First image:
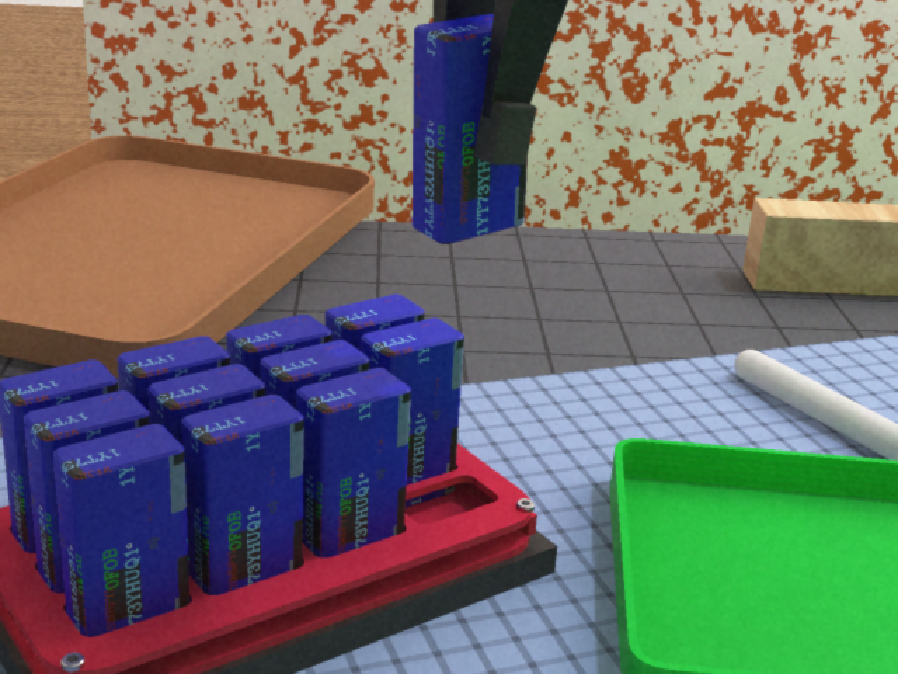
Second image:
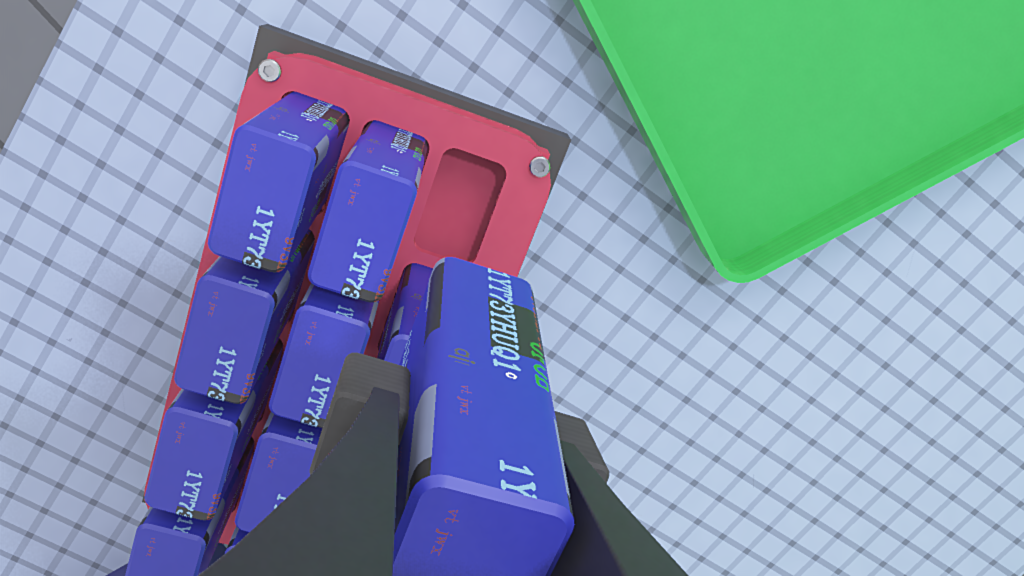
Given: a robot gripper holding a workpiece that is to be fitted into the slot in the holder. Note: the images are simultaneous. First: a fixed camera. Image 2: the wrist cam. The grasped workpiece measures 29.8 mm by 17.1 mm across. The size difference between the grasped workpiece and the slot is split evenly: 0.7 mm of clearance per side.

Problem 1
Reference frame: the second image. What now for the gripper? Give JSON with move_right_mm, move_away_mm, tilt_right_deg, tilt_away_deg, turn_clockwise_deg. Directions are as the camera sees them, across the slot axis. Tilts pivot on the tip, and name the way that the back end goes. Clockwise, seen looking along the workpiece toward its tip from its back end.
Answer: {"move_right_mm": -0.7, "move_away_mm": 1.8, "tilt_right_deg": 0, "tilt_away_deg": -3, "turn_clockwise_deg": 0}
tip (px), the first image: (468, 226)
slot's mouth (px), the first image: (445, 499)
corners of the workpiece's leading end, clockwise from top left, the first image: (412, 227), (491, 207), (524, 224), (443, 245)
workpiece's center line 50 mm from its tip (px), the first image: (473, 51)
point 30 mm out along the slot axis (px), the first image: (451, 413)
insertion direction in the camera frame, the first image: [-0.05, 0.91, 0.42]
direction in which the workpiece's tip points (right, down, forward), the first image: [-0.02, 0.89, 0.46]
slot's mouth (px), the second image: (459, 208)
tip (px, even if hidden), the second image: (459, 342)
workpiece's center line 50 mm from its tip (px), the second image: (456, 555)
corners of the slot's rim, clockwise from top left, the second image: (445, 144), (510, 167), (472, 268), (410, 248)
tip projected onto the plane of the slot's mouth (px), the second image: (462, 202)
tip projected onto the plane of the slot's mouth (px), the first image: (451, 497)
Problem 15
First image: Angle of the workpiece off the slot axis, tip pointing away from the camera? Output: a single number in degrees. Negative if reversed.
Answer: +2.7
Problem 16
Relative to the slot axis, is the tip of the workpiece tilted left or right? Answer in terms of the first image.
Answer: right
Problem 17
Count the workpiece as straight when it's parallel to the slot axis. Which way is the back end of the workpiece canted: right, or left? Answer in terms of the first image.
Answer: It's canted left.
